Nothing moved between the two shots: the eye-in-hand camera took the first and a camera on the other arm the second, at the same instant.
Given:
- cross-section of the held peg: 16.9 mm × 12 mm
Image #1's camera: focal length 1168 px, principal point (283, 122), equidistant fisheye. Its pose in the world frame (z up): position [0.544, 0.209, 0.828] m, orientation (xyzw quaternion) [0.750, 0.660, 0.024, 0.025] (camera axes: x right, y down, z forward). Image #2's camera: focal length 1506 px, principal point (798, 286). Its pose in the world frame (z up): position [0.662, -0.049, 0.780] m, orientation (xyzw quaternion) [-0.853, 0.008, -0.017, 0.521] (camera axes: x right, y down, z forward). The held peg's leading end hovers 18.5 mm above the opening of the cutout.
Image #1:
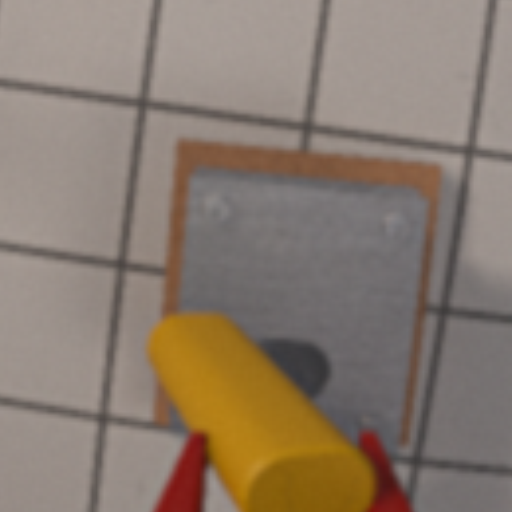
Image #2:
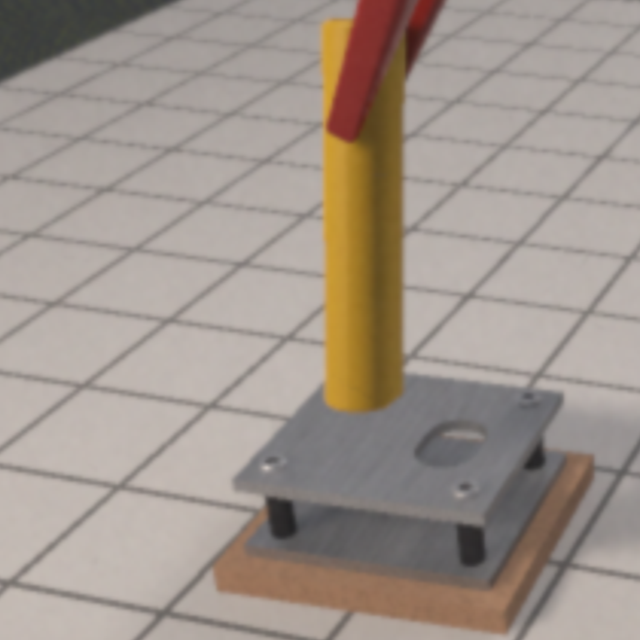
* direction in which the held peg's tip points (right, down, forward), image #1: [-0.27, -0.08, 0.96]
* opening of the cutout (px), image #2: (451, 442)
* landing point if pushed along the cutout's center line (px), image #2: (376, 484)
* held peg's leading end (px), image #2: (365, 400)

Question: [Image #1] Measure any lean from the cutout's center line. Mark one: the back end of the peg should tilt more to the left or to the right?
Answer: left

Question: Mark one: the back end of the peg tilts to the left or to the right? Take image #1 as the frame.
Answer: right

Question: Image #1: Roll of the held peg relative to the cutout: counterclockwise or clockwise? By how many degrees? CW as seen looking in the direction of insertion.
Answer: 6° counterclockwise

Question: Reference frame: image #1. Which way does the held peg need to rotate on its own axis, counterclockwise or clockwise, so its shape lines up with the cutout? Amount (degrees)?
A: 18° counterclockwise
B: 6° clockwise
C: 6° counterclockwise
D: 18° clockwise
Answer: B
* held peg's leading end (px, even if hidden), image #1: (194, 345)

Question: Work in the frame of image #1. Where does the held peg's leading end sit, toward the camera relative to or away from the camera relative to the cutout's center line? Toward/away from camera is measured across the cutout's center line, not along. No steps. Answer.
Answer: toward

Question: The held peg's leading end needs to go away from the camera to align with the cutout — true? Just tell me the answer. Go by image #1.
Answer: yes
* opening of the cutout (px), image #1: (284, 370)
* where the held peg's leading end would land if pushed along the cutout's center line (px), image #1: (201, 320)
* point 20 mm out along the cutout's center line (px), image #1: (285, 402)

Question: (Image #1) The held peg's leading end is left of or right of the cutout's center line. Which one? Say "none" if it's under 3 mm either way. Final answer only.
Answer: left

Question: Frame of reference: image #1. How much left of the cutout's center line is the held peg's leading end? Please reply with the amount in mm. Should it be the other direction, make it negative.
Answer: 16.6
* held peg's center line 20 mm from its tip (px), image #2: (364, 293)
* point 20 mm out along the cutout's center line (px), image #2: (442, 354)
